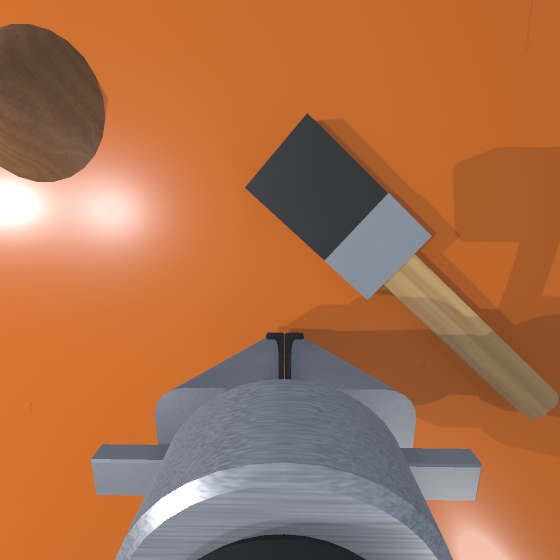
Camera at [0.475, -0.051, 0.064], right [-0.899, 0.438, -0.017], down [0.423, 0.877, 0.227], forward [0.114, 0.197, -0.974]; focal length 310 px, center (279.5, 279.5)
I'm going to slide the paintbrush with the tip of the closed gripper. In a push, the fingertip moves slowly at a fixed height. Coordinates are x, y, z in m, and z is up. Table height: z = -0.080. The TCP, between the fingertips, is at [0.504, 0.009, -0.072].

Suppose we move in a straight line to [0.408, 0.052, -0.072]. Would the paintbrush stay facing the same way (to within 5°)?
No
